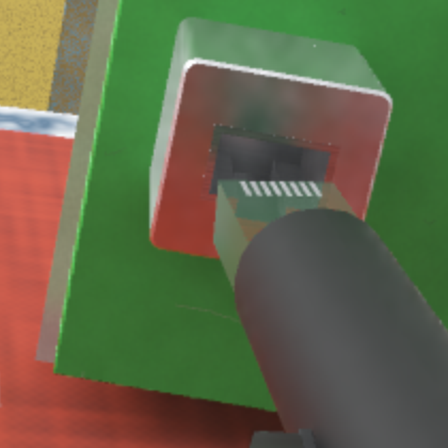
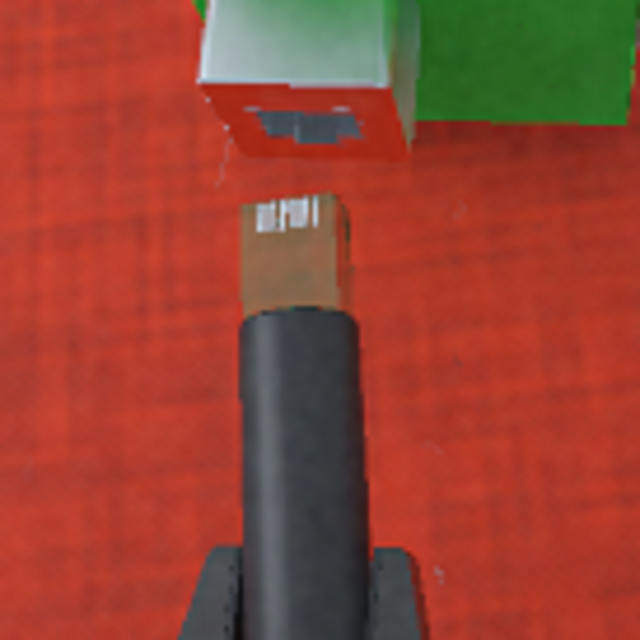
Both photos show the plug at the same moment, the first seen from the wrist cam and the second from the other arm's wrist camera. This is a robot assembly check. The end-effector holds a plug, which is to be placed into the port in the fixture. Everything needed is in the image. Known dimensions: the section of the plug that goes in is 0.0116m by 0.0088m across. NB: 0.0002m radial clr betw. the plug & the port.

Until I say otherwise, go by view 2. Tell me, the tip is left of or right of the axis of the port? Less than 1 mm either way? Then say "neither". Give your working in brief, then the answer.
Tip at x=295, y=206, port at x=309, y=124
Gap along the axis ≈ 11.2 mm
Pushed straight in, it lands at x=303, y=124
Its miss has a component of 6.1 px left
Scale that way ≈ 8.17 px/mm
Offset = 6.1 / 8.17 = 0.7 mm
Answer: neither
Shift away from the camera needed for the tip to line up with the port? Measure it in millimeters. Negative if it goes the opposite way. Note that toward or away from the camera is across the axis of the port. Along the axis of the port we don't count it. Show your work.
View 2: tip at x=295, y=206, port at x=309, y=124
View 1: tip at x=272, y=210, port at x=269, y=173
Let g be the gap along the axis, d the offset away from view 2's camera, and s the offset to the right in view 2
s ≈ -0.7 mm
In view 2 it looks 10.2 mm out along the axis: 0.91 g + 0.42 d = 10.2
In view 1 it looks -0.7 mm across the axis (right is positive): -0.65 d + 0.76 s = -0.7
Solving: g = 11.1 mm, d = 0.3 mm
Answer: -0.3
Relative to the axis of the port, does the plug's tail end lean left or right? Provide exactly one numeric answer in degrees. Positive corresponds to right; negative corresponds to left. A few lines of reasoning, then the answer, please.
Tip at x=295, y=206
50 mm back along its center line: x=310, y=624
If it were straight, that would be at x=250, y=626
The difference has a component of 60.0 px right
At about 9.24 px/mm, that's 60.0 / 9.24 = 6.5 mm
Its tail end leans asin(6.5 / 50) = 7° that way, so its tip points left
Answer: 7
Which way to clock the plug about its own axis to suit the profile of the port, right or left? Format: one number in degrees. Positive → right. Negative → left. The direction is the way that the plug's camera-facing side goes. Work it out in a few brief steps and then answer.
Across its tip, its midline runs from x=249, y=213 to x=340, y=200
Matched to the port, that would run from x=247, y=211 to x=342, y=202
So it's rolled about 7° left
Answer: 7
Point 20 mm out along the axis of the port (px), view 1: x=289, y=248
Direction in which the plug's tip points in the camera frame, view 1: [-0.10, -0.29, 0.95]
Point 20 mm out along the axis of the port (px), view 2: x=294, y=274
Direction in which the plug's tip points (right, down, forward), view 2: [-0.10, -0.95, 0.30]
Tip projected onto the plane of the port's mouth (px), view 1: x=262, y=172
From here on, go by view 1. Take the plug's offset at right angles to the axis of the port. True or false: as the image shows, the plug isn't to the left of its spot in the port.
False
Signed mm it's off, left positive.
0.7 mm
